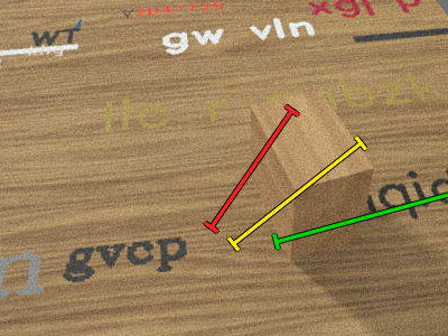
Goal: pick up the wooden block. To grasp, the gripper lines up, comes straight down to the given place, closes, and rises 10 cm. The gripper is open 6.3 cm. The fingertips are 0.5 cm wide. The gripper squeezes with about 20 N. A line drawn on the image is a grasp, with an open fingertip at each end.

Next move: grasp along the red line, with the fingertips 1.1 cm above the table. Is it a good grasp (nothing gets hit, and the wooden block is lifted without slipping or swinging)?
No.
